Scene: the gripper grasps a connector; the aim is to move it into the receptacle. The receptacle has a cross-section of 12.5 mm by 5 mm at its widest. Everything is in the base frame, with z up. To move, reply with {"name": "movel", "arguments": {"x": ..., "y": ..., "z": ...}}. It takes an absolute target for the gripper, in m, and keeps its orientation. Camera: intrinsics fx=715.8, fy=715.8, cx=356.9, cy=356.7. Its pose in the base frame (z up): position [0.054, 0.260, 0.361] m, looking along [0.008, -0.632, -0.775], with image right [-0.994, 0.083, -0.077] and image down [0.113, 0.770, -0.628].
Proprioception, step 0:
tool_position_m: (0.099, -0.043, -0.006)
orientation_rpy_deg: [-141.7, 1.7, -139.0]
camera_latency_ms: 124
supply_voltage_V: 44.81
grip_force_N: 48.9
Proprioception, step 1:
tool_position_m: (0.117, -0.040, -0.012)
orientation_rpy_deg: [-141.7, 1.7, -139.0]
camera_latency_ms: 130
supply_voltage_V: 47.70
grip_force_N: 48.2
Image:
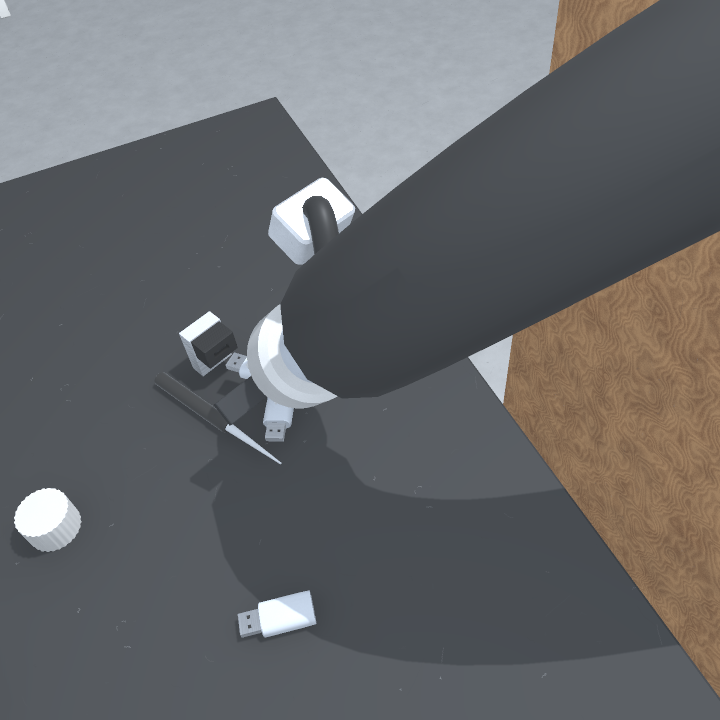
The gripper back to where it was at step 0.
{"name": "movel", "arguments": {"x": 0.099, "y": -0.043, "z": -0.006}}

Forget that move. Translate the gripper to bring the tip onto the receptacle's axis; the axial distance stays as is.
{"name": "movel", "arguments": {"x": 0.117, "y": -0.040, "z": -0.009}}

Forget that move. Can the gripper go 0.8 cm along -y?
{"name": "movel", "arguments": {"x": 0.117, "y": -0.048, "z": -0.012}}
